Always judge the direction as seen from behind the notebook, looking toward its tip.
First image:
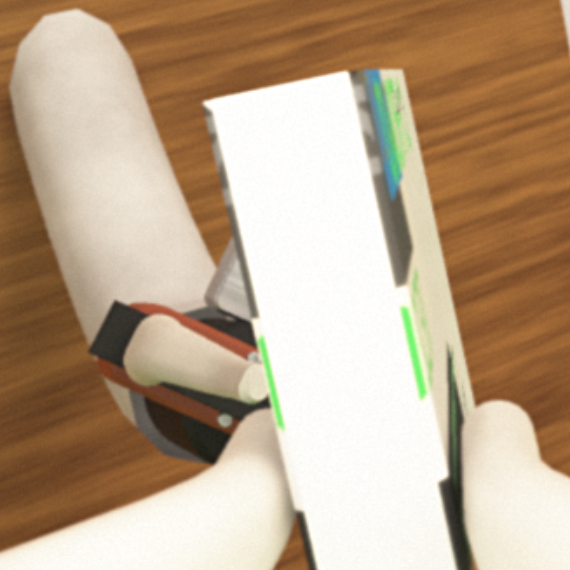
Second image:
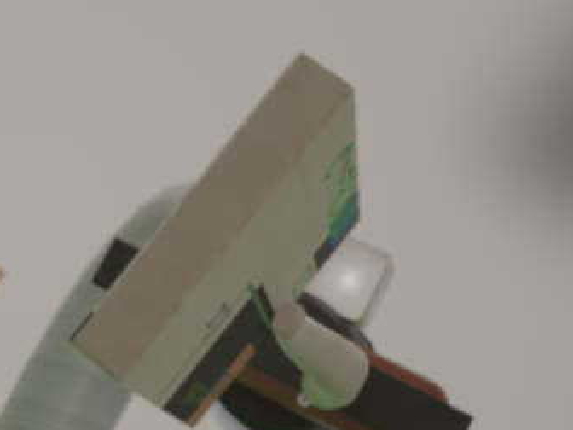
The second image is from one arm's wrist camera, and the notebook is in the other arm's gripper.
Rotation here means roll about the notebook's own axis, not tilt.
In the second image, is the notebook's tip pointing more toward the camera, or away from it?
toward
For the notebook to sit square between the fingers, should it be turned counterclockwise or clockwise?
clockwise
